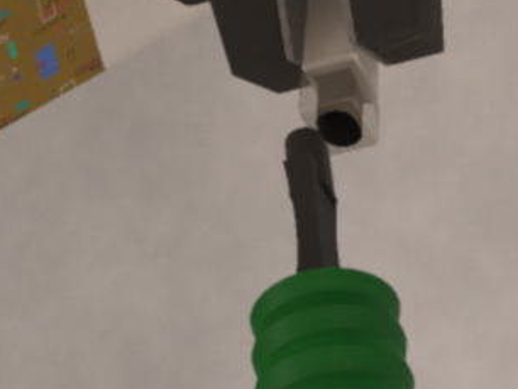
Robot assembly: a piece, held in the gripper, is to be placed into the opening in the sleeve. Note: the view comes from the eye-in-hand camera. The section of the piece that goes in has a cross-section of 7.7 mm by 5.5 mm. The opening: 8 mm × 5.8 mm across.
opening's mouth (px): [339, 129]
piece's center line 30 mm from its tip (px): [328, 338]
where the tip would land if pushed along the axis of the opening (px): [307, 137]
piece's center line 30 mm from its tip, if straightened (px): [293, 346]
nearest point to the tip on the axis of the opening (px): [338, 136]
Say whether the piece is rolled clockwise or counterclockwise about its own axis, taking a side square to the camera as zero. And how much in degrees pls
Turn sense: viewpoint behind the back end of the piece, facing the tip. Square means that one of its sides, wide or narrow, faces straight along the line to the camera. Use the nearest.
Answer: counterclockwise, 16 degrees
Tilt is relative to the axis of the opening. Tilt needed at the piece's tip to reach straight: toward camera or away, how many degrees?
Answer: Toward, 3°
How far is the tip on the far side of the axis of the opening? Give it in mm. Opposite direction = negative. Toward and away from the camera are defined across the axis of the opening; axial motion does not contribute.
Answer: 2.0
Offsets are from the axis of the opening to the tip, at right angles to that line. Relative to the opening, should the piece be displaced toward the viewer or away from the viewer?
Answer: Toward the viewer
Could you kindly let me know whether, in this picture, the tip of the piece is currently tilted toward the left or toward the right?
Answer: The tip is tilted toward the left.
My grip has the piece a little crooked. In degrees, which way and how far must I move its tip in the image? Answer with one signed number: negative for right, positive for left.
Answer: -8°
